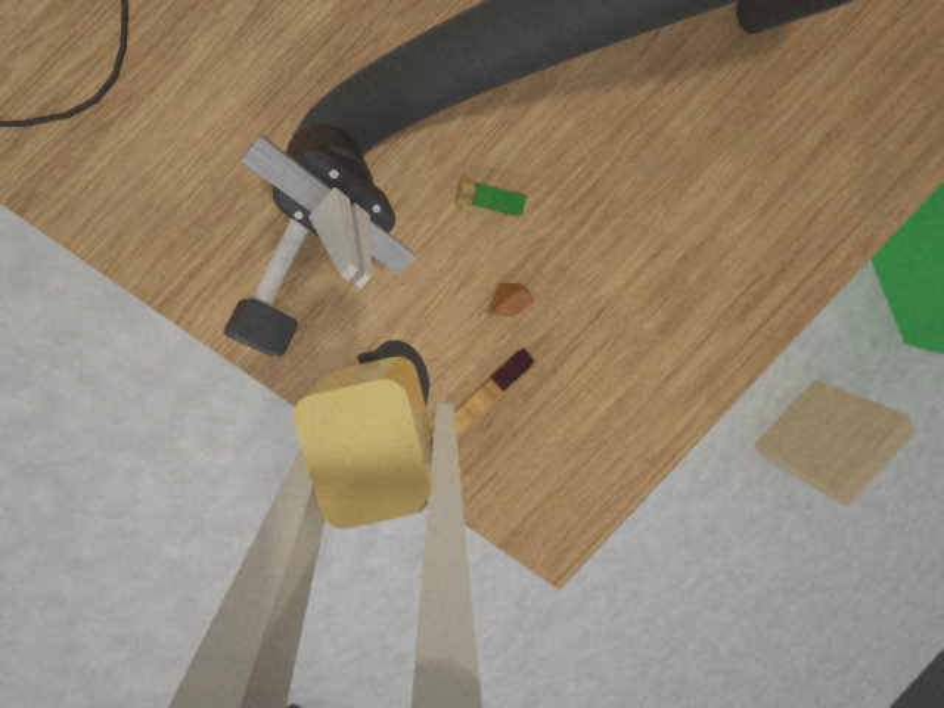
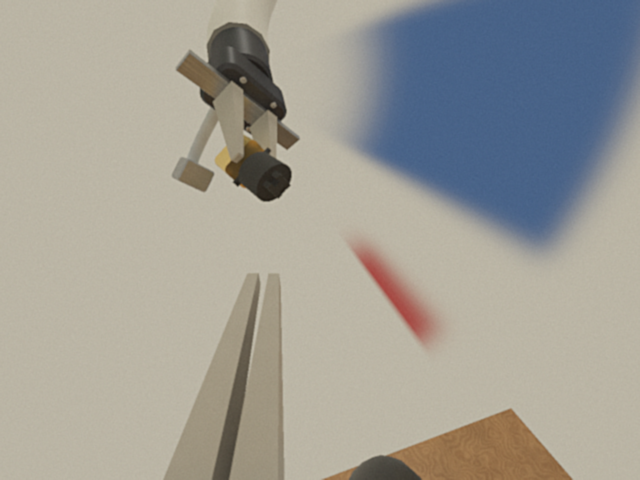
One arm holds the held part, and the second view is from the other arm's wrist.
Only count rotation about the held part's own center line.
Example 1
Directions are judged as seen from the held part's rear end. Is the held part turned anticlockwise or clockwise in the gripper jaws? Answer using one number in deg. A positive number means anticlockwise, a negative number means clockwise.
12
